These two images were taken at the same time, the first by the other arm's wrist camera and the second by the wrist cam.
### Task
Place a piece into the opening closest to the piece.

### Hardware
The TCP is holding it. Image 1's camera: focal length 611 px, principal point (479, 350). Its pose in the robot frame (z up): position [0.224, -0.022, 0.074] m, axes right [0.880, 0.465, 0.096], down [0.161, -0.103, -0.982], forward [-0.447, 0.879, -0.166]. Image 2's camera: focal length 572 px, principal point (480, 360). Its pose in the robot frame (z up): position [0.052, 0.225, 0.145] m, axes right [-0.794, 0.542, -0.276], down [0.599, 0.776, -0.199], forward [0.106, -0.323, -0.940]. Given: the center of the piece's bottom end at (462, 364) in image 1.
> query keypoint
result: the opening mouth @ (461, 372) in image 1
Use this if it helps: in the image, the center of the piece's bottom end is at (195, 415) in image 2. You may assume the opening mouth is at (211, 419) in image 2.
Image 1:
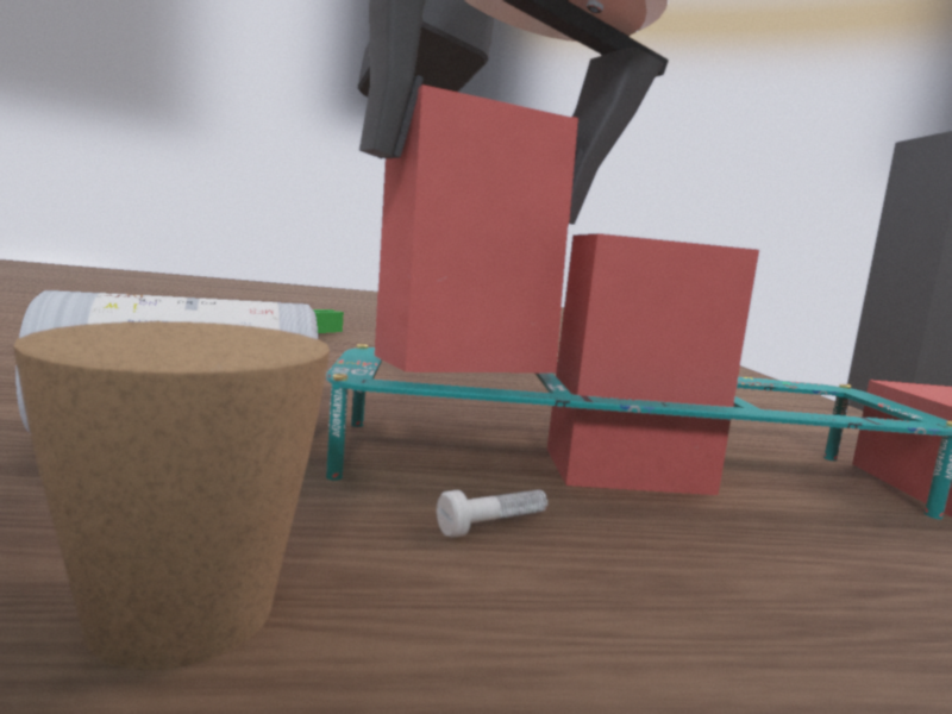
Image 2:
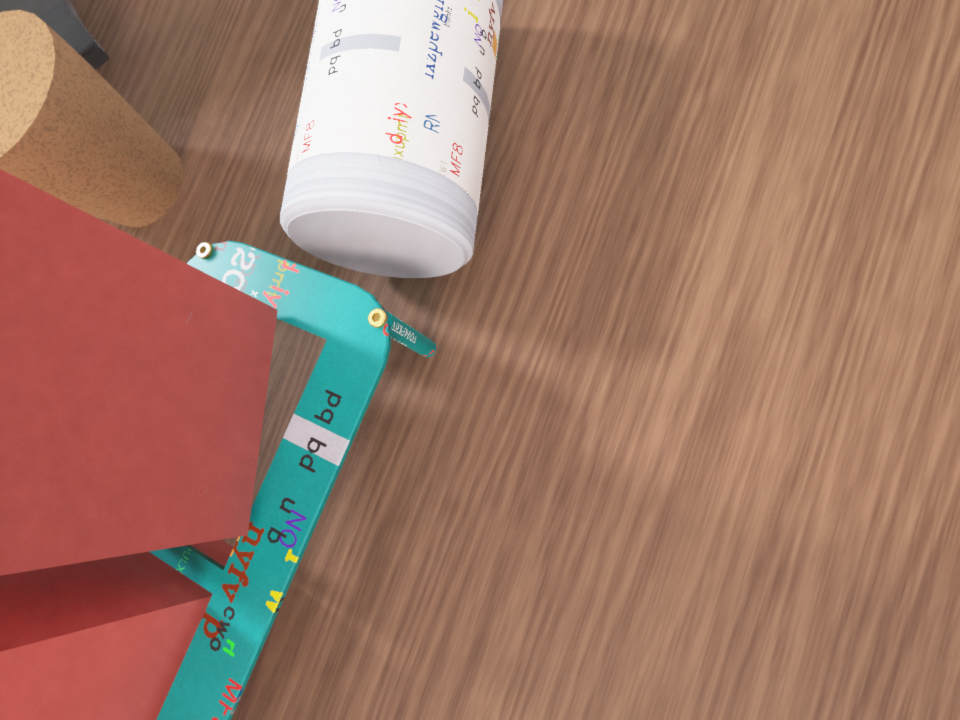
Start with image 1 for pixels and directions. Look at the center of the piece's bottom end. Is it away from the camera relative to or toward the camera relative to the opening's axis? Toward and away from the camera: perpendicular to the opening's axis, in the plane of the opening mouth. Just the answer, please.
Toward
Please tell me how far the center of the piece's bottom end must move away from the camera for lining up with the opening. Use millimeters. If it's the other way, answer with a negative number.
1.8
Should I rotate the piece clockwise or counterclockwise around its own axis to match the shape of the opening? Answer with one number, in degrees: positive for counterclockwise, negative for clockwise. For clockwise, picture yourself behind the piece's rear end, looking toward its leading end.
-20
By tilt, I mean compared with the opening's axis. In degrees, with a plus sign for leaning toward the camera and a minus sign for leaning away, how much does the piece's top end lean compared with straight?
-4°
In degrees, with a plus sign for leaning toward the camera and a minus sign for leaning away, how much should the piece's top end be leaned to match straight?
+4°
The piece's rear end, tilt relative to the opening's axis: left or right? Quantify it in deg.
Left, 1°
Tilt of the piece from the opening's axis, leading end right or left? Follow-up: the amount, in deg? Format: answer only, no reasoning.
Right, 1°
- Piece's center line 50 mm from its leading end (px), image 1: (473, 213)
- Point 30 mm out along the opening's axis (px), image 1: (469, 284)
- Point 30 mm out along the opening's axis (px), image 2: (98, 403)
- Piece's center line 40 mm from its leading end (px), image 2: (32, 390)
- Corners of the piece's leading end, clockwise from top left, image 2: (150, 309), (277, 309), (247, 535), (112, 521)
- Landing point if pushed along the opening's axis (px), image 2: (205, 416)
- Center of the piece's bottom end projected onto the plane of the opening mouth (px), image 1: (461, 373)
